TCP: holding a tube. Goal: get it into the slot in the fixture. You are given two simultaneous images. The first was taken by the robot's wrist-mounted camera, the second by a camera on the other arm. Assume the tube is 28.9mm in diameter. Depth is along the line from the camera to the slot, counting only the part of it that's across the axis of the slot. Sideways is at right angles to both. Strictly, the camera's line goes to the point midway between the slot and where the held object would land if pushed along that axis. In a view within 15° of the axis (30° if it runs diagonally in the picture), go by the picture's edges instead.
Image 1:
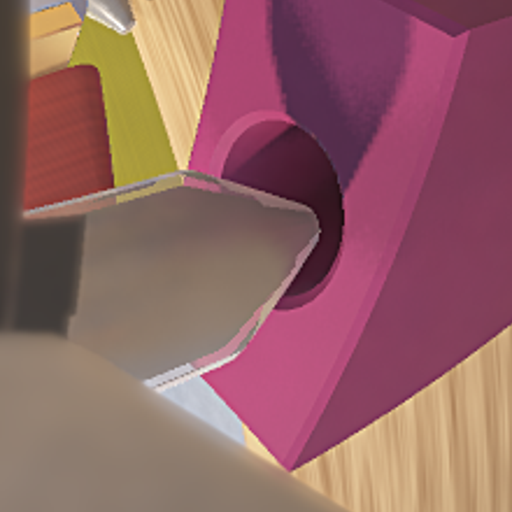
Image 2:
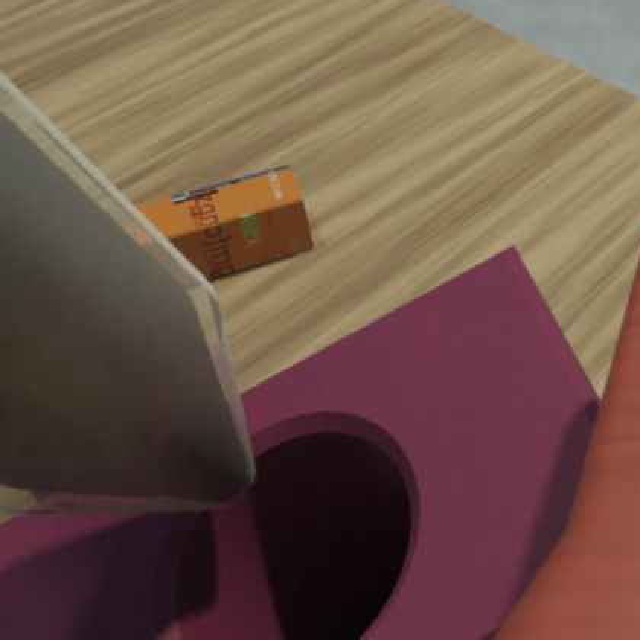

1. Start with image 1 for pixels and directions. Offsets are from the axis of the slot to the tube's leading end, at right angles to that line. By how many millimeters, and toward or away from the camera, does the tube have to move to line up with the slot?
9.3 mm away from the camera.

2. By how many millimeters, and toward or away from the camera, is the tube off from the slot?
9.3 mm toward the camera.

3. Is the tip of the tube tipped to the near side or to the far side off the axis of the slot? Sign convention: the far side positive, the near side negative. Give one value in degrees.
0
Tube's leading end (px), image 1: (303, 227)
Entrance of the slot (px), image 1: (271, 211)
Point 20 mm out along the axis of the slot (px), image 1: (192, 239)
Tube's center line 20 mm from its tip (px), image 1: (221, 259)
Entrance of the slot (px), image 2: (284, 544)
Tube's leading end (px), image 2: (228, 481)
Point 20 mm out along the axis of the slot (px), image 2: (187, 473)
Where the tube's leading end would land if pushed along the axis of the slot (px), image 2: (242, 492)
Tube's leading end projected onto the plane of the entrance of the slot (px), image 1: (315, 222)
